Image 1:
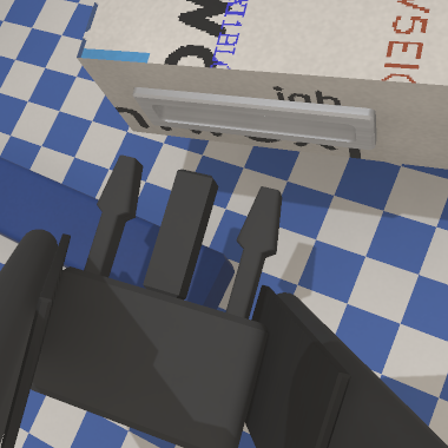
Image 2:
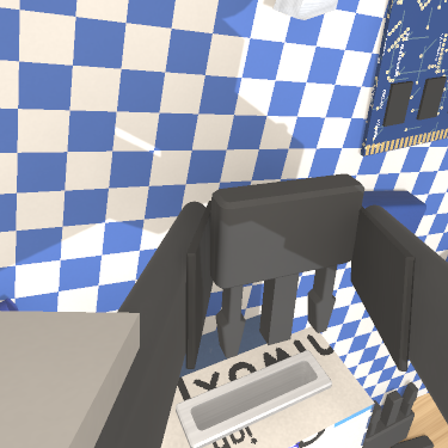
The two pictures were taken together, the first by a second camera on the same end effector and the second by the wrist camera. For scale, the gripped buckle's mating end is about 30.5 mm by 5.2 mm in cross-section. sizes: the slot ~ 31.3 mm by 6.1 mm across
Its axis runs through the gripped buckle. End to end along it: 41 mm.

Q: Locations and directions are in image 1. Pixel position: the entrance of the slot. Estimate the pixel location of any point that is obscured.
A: (249, 122)
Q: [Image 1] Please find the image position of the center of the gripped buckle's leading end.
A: (199, 175)
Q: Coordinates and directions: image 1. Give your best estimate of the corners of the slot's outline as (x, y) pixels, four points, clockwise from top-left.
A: (149, 104), (354, 124), (356, 142), (161, 120)
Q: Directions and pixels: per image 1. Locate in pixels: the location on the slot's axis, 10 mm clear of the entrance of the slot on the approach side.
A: (234, 182)
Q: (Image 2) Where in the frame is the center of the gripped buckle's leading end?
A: (274, 336)
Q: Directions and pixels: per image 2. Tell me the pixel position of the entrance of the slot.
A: (256, 392)
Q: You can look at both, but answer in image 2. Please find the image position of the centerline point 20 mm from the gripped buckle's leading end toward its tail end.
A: (282, 268)
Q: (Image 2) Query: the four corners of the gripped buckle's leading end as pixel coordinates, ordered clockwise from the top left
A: (218, 343), (317, 317), (327, 330), (226, 358)
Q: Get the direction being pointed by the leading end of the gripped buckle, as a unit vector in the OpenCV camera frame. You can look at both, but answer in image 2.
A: [-0.08, 0.92, 0.38]
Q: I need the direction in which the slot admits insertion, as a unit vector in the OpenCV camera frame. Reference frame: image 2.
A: [-0.07, 0.87, 0.48]
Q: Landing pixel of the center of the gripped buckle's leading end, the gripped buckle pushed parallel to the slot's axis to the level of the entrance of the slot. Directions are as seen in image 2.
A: (272, 356)
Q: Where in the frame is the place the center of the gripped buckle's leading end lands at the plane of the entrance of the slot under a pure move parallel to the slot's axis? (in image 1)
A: (209, 136)
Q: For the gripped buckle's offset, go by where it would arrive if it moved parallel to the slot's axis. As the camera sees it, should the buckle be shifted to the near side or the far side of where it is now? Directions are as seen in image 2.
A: the near side
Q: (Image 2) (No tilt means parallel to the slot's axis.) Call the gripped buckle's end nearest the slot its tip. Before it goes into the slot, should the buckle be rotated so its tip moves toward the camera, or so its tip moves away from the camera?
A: It should be rotated so its tip moves away from the camera.
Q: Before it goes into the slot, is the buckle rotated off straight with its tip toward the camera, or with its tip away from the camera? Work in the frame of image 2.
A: It's rotated with its tip toward the camera.
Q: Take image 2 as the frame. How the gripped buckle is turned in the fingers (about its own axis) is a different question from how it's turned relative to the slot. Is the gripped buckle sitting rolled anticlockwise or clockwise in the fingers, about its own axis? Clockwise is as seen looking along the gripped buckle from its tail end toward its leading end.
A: Anticlockwise
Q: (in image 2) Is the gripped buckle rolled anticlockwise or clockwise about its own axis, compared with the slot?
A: Clockwise
